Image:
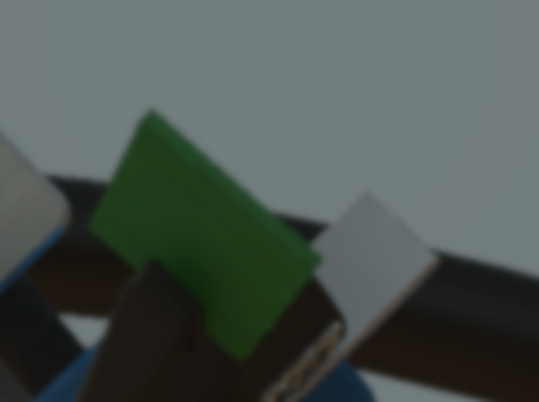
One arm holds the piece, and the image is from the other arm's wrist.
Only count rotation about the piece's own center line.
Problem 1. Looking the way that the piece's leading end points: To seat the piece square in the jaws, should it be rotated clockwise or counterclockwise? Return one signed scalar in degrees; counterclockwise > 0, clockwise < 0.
5

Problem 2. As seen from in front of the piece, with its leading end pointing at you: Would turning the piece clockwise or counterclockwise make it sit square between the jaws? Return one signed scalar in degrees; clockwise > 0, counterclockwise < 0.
5
